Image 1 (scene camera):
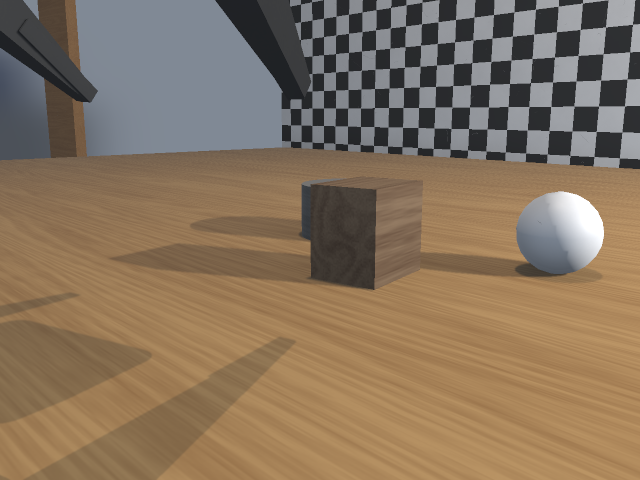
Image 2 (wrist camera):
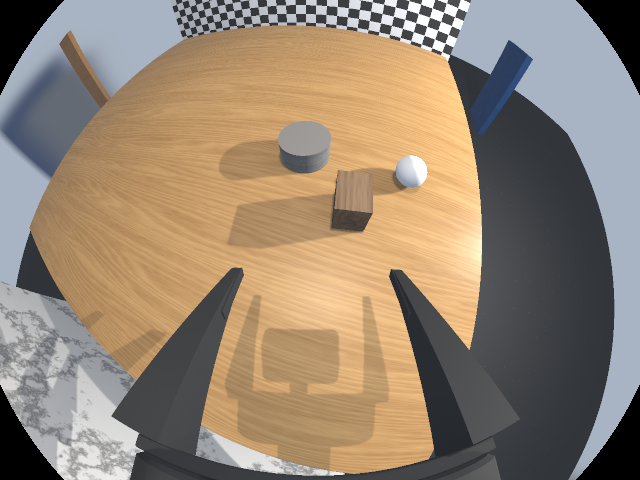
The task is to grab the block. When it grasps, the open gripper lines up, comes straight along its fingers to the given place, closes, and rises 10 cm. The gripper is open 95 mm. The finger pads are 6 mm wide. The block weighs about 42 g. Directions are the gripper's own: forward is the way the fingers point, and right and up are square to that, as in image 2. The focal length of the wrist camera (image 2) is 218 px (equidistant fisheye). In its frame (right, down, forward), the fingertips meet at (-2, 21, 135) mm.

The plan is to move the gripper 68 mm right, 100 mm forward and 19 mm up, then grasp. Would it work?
No.

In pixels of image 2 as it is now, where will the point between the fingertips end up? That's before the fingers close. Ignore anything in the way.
(383, 195)

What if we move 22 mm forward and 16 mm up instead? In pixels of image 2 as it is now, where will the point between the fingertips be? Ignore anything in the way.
(316, 234)

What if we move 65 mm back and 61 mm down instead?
(315, 408)
